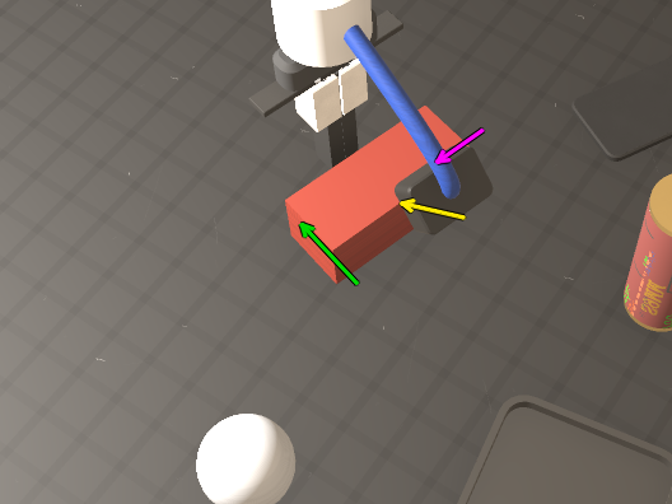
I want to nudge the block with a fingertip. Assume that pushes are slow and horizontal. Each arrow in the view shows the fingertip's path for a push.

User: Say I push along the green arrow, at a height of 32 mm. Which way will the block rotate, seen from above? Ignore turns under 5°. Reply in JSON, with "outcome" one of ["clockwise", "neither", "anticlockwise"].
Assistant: {"outcome": "clockwise"}
